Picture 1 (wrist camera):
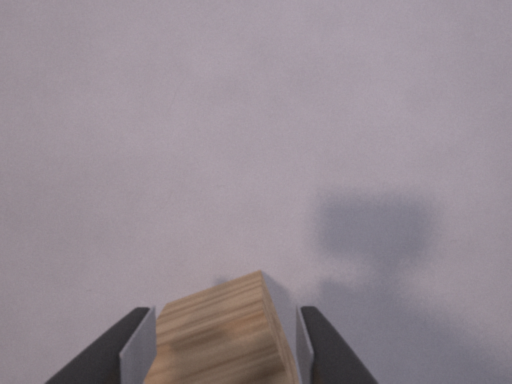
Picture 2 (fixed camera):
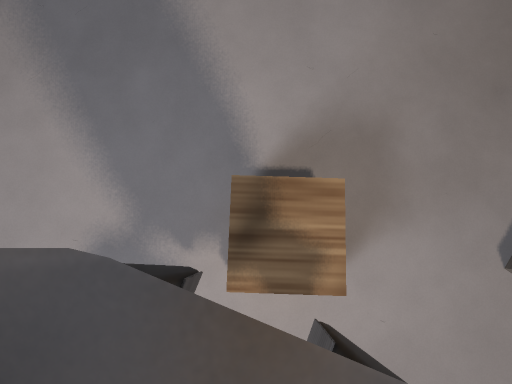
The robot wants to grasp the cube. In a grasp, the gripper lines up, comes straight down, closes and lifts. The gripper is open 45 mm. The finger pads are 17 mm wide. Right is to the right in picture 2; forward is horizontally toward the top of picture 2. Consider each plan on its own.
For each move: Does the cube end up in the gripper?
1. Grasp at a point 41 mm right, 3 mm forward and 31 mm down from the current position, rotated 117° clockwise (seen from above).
No.
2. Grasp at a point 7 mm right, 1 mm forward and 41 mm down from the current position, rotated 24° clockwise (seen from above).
No.
